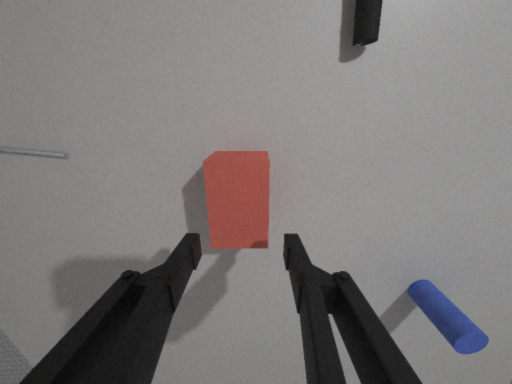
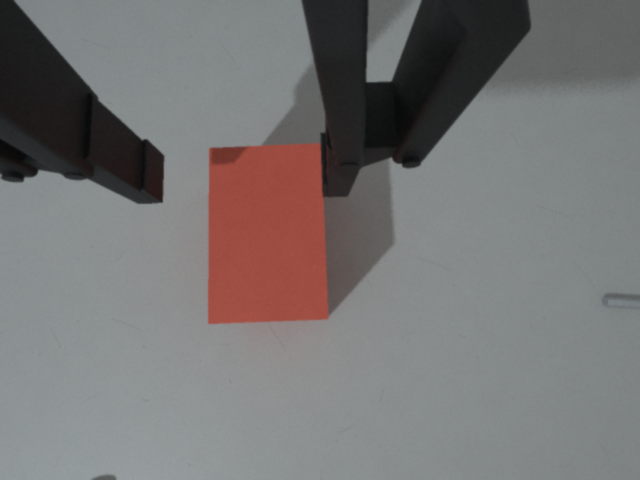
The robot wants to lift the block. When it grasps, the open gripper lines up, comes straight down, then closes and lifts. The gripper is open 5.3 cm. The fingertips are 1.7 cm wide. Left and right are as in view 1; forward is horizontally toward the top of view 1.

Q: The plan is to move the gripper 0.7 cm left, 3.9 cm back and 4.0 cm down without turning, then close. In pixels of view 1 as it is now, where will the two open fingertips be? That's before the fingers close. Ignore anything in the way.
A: (208, 255) and (268, 255)

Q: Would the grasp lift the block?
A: No.
